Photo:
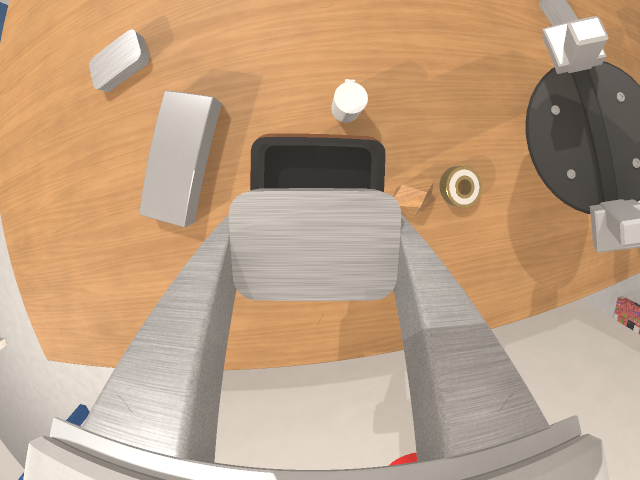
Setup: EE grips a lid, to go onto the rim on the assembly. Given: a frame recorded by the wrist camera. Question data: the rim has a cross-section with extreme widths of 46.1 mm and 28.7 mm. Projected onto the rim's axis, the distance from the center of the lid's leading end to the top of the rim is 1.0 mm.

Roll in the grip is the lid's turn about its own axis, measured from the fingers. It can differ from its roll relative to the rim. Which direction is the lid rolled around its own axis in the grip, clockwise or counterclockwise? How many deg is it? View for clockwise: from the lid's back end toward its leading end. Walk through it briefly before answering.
Across its leading end, its midline runs from x=241, y=237 to x=387, y=237
Square in the fingers, that would run from x=241, y=237 to x=387, y=237
So it's rolled about 0°
Answer: 0°
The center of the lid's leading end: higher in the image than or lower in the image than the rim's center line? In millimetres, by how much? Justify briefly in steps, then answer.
Leading end at x=314, y=237, rim at x=317, y=179
Gap along the axis ≈ 1.0 mm
Pushed straight on, it lands at x=314, y=237
Its miss has a component of 57.8 px down in the image
Scale that way ≈ 2.9 px/mm
Offset = 57.8 / 2.9 = 19.9 mm
Answer: lower, 19.9 mm
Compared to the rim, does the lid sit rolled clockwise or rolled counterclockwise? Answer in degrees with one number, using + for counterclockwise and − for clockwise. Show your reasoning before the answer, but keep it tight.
Across its leading end, its midline runs from x=241, y=237 to x=387, y=237
Matched to the rim, that would run from x=241, y=236 to x=387, y=239
So it's rolled about 1° counterclockwise
Answer: 1
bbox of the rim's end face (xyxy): [250, 137, 385, 222]
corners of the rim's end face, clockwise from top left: x=251, y=137, x=385, y=140, x=382, y=222, x=250, y=220
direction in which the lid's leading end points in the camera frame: [-0.02, -0.23, 0.97]
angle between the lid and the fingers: 34°
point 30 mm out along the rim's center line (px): x=318, y=181
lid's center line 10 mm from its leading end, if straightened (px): x=314, y=244
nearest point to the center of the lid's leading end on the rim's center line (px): x=317, y=179
